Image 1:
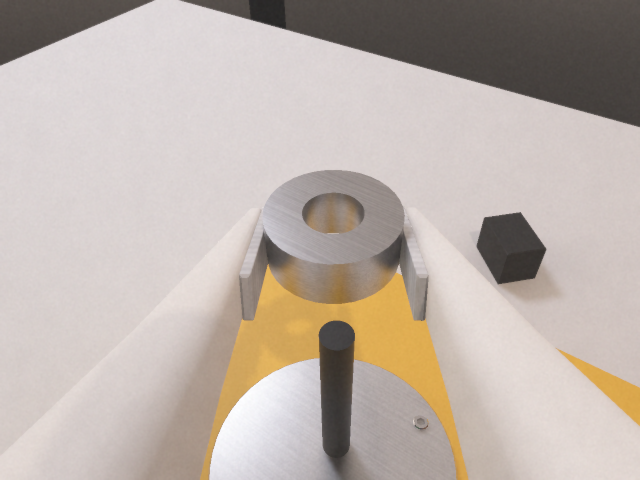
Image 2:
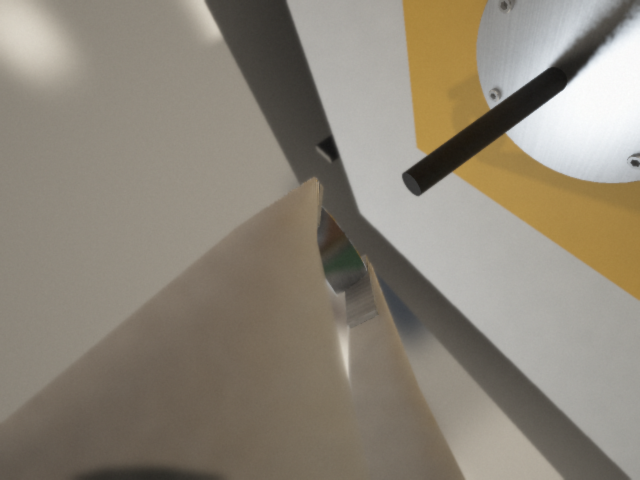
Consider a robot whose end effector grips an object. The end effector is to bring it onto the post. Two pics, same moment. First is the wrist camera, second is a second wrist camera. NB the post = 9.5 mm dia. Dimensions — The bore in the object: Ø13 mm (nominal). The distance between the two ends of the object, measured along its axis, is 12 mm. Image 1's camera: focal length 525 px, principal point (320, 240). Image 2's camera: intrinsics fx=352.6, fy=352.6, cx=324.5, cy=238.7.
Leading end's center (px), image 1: (333, 253)
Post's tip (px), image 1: (336, 335)
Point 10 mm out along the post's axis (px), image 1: (336, 311)
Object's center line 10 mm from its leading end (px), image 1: (333, 220)
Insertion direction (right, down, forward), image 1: [0.02, 0.71, 0.70]
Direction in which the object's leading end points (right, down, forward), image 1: [0.02, 0.72, 0.70]
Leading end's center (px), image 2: (340, 238)
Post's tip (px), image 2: (411, 184)
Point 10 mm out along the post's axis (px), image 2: (387, 201)
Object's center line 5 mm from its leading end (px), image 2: (327, 246)
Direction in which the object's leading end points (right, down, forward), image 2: [0.81, -0.58, 0.10]
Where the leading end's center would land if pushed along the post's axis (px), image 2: (410, 186)
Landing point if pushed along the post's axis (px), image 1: (333, 332)
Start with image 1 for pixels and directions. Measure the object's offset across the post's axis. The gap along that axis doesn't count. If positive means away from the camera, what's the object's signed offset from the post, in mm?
+0.9 mm
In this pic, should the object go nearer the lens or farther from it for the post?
Nearer
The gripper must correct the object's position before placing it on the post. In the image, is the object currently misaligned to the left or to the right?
To the left
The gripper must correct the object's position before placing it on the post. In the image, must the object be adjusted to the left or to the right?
To the right
